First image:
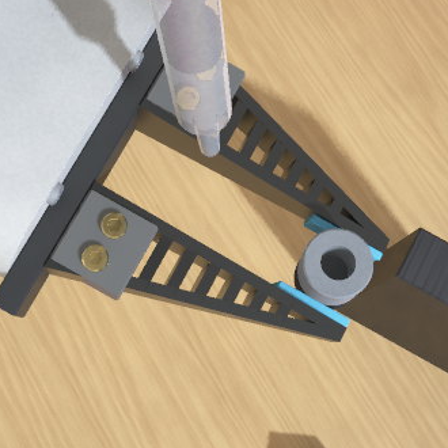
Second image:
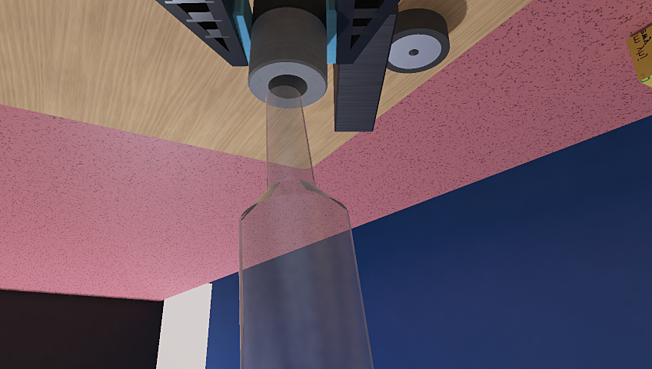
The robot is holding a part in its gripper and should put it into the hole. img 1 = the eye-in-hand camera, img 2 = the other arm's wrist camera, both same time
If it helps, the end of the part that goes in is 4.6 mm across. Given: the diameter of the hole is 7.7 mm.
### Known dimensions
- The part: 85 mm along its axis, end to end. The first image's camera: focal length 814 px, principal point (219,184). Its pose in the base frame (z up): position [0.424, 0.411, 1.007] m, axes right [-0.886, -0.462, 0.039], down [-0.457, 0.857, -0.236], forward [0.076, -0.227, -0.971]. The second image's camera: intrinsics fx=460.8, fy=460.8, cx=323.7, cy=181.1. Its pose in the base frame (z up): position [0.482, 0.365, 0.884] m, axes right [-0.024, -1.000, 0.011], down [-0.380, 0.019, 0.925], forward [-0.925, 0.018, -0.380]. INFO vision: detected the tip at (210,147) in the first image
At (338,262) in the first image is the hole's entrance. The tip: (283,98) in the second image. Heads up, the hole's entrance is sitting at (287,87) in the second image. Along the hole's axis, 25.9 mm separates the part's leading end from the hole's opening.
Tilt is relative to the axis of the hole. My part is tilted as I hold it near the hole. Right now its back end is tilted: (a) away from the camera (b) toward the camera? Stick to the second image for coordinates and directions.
b
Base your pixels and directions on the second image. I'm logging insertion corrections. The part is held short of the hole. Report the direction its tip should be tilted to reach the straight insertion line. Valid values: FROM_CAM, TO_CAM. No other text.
TO_CAM
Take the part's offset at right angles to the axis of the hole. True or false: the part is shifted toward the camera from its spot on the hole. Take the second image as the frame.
True
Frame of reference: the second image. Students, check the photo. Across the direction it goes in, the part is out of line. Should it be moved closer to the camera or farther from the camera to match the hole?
Farther
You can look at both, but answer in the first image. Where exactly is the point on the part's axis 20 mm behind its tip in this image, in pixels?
(201,95)
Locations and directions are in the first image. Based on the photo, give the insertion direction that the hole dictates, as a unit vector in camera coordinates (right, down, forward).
[0.01, 0.26, 0.96]
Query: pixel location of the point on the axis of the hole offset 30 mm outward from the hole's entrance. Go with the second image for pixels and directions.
(284,234)
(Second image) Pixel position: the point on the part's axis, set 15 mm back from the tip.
(294,223)
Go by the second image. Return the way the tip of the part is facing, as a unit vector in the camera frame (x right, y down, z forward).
[-0.11, -0.84, 0.53]
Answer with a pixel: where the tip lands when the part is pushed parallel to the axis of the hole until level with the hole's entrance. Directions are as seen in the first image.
(212,183)
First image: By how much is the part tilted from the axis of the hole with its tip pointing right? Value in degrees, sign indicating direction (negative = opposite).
3
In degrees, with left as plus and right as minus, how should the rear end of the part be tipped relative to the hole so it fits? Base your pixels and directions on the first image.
-3°
